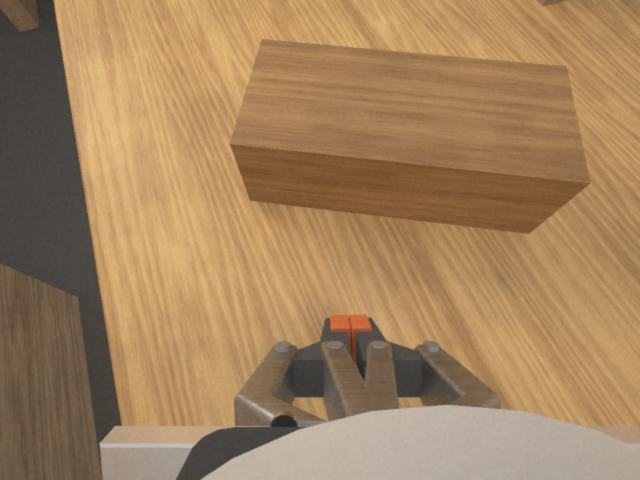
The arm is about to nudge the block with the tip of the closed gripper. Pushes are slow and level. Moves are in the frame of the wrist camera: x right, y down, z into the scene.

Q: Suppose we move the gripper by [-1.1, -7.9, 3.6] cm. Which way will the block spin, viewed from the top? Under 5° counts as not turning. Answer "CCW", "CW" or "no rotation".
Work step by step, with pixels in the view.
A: The push goes from [348, 331] to [319, 150].
In the view, it goes mostly up.
The center of mass is at [397, 138]. Projected to the push's height, it's at [394, 148].
The push's line passes left of the center of mass.
Pushing up, left of the center of mass, turns it clockwise.
Answer: CW
